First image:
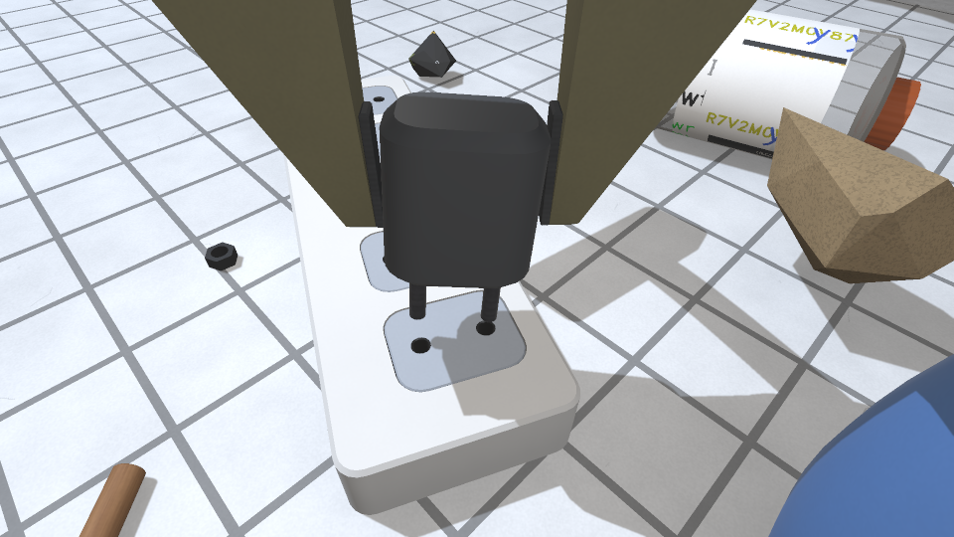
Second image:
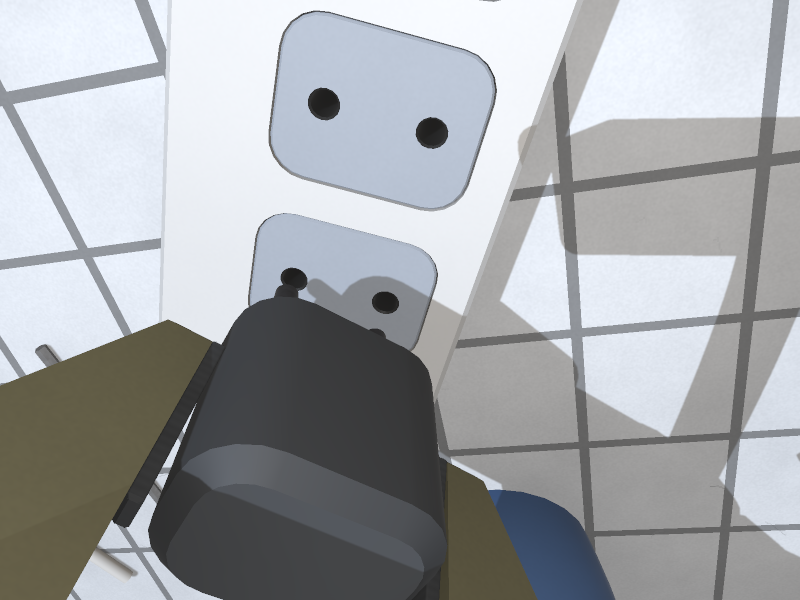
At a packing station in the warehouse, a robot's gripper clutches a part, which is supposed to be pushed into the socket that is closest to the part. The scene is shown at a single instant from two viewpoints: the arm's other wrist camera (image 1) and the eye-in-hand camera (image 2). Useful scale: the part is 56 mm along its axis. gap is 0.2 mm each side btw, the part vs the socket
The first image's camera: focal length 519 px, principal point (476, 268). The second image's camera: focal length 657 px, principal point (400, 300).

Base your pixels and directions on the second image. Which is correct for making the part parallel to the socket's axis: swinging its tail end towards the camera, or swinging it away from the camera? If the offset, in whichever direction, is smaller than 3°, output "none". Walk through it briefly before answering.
Tip at (331, 315)
50 mm back along its center line: (302, 523)
If it were straight, that would be at (258, 538)
The difference has a component of 24.0 px towards the camera
At about 4.77 px/mm, that's 24.0 / 4.77 = 5.0 mm
Its tail end leans asin(5.0 / 50) = 6° that way, so its tip points away from the camera
Final answer: Away
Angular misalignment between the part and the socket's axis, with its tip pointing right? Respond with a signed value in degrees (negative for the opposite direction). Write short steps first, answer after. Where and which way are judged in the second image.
Tip at (331, 315)
50 mm back along its center line: (302, 523)
If it were straight, that would be at (258, 538)
The difference has a component of 36.9 px right
At about 7.86 px/mm, that's 36.9 / 7.86 = 4.7 mm
Its tail end leans asin(4.7 / 50) = 5° that way, so its tip points left
Final answer: -5
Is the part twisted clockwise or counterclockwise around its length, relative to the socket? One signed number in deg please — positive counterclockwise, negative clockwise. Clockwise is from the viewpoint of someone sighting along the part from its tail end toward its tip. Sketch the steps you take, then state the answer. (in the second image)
Across its tip, its midline runs from (277, 288) to (384, 340)
Matched to the socket, that would run from (271, 303) to (390, 326)
So it's rolled about 18° clockwise
Final answer: -18
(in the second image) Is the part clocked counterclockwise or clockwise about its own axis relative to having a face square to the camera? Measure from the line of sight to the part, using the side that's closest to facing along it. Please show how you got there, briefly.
Across its tip, its midline runs from (277, 288) to (384, 340)
Square to the camera, that would run from (271, 306) to (391, 323)
So it's rolled about 22° clockwise
Final answer: Clockwise
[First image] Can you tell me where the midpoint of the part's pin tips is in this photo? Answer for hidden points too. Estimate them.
(453, 316)
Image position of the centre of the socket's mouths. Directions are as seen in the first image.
(453, 336)
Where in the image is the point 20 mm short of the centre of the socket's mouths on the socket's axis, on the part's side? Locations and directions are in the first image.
(452, 286)
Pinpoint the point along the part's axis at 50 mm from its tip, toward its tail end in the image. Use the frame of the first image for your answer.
(464, 140)
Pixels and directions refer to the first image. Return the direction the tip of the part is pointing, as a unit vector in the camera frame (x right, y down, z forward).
[-0.08, 0.79, 0.60]
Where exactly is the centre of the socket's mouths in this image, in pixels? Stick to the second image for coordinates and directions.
(339, 291)
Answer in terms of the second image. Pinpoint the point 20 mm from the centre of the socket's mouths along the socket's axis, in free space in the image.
(319, 352)
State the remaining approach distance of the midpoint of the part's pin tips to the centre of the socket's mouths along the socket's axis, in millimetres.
8.4 mm
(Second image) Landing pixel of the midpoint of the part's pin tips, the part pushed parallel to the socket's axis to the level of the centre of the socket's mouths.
(339, 291)
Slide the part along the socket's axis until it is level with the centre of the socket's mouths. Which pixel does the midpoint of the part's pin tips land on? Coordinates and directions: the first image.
(453, 336)
